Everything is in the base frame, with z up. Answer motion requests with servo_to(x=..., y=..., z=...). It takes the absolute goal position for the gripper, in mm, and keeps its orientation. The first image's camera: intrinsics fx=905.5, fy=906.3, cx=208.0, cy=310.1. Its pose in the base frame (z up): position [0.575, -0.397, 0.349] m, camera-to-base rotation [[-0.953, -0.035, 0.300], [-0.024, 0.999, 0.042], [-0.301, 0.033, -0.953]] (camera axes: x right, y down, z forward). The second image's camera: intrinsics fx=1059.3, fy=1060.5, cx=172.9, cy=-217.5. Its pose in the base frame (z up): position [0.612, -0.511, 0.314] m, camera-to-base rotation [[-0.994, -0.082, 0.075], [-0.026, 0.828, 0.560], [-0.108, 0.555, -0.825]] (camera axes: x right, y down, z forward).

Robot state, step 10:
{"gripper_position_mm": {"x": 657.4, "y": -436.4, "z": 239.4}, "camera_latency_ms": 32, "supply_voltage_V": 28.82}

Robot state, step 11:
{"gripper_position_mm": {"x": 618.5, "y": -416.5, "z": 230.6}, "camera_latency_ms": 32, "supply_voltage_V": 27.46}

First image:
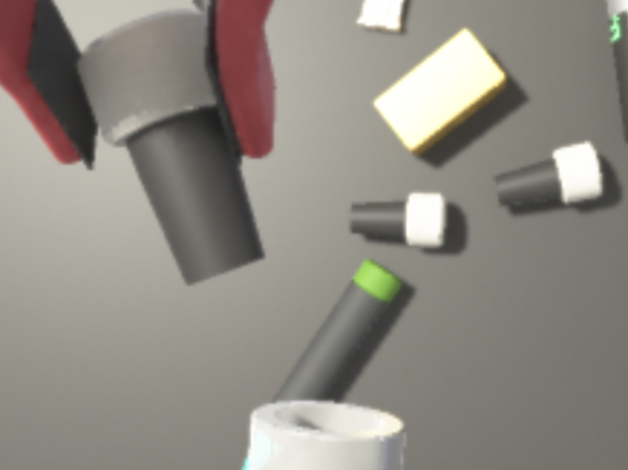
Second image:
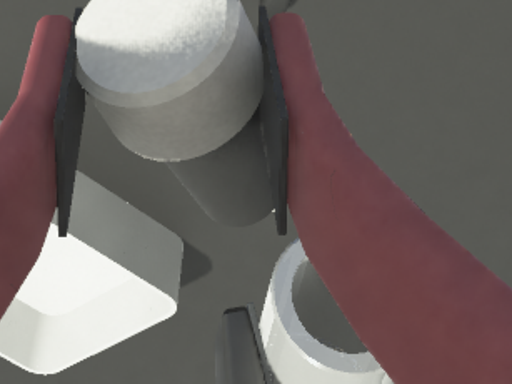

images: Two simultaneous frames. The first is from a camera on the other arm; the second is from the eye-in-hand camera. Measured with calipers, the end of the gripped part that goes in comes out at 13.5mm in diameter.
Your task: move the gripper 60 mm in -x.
servo_to(x=558.5, y=-416.5, z=230.6)
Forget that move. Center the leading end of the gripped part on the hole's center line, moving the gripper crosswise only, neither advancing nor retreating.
servo_to(x=602.8, y=-415.4, z=234.0)
